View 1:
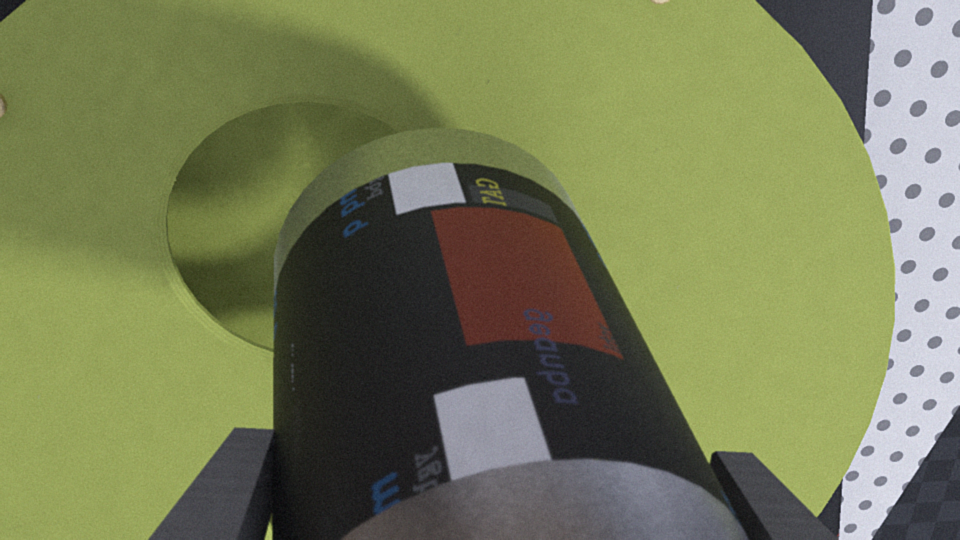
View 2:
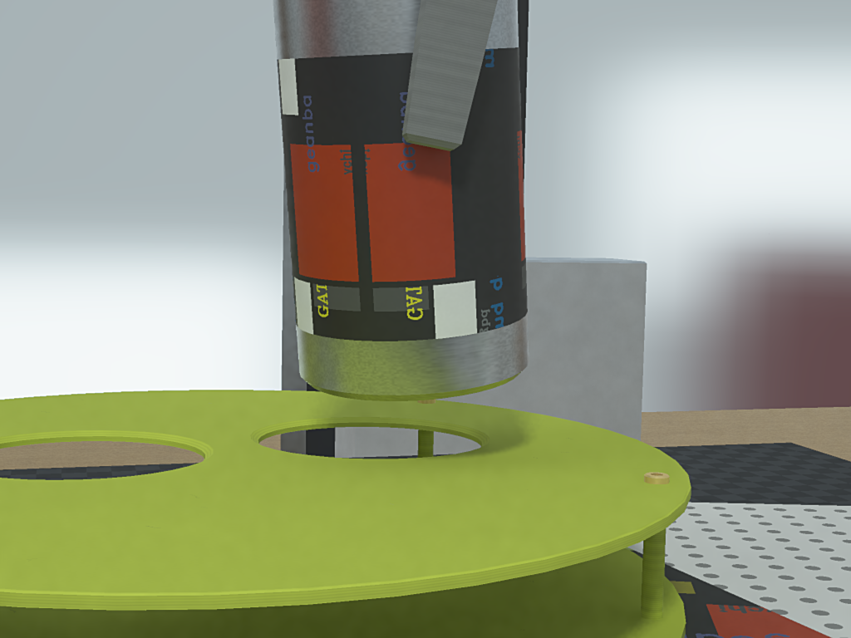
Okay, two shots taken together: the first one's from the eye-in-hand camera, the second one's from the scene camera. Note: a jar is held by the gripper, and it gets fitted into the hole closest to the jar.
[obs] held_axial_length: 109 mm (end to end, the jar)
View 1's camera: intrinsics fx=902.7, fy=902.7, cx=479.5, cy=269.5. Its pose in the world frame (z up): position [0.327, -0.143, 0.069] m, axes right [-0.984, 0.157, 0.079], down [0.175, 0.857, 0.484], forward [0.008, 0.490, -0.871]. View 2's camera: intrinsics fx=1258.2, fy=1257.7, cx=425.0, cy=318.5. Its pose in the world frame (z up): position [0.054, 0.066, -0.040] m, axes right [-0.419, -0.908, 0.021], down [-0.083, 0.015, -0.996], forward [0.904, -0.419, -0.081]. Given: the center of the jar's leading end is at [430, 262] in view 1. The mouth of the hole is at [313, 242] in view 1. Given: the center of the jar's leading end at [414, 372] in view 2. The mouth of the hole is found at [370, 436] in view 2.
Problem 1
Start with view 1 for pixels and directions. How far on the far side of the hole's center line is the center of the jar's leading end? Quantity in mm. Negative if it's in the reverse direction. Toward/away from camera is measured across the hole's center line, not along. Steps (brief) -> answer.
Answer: View 1: leading end at [430, 262], hole at [313, 242]
View 2: leading end at [414, 372], hole at [370, 436]
Let g be the gap along the axis, d the offset away from view 1's camera, and s the offset to the right in view 1
s ≈ 22.9 mm
In view 1 it looks -0.3 mm out along the axis: 0.47 g + 0.88 d - 0.11 s = -0.3
In view 2 it looks 16.0 mm out along the axis: 0.98 g - 0.02 d - 0.17 s = 16.0
Solving: g = 20.1 mm, d = -8.2 mm
Final answer: -8.2
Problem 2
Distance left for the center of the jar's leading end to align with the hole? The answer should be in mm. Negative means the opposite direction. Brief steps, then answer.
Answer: Leading end at [430, 262], hole at [313, 242]
Gap along the axis ≈ 20.1 mm
Pushed straight in, it lands at [427, 215]
Its miss has a component of 111.8 px right
Scale that way ≈ 4.88 px/mm
Offset = 111.8 / 4.88 = 22.9 mm
Final answer: 22.9
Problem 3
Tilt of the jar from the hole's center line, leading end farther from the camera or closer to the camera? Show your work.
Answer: Leading end at [430, 262]
50 mm back along its center line: [477, 458]
If it were straight, that would be at [441, 434]
The difference has a component of 25.0 px farther from the camera
At about 5.61 px/mm, that's 25.0 / 5.61 = 4.5 mm
Its rear end leans asin(4.5 / 50) = 5° that way, so its leading end points closer to the camera
Final answer: closer
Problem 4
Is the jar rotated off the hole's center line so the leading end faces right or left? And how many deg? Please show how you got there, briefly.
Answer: Leading end at [430, 262]
50 mm back along its center line: [477, 458]
If it were straight, that would be at [441, 434]
The difference has a component of 40.1 px right
At about 7.08 px/mm, that's 40.1 / 7.08 = 5.7 mm
Its rear end leans asin(5.7 / 50) = 7° that way, so its leading end points left
Final answer: 7° left
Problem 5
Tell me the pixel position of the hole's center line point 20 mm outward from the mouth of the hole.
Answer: [304, 291]
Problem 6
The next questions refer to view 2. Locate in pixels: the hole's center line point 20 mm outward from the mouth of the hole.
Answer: [371, 361]
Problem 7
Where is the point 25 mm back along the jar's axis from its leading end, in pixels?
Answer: [409, 273]
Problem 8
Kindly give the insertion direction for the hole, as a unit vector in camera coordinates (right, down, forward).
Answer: [-0.02, 1.00, 0.08]
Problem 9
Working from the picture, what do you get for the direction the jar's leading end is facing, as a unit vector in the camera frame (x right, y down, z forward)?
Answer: [0.05, 0.98, 0.21]
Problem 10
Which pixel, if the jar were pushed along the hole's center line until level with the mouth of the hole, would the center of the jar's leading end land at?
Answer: [413, 451]
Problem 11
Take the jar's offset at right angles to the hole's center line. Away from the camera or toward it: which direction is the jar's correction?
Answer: Away from the camera.
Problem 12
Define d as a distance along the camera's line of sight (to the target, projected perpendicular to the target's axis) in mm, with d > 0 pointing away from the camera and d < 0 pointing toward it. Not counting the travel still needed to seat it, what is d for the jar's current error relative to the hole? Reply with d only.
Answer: -21.6
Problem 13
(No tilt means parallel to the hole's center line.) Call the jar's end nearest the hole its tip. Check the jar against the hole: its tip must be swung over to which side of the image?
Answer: Left
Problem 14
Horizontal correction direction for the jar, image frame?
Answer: left
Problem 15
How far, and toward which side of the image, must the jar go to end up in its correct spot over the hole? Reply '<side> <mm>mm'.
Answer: left 11.0mm
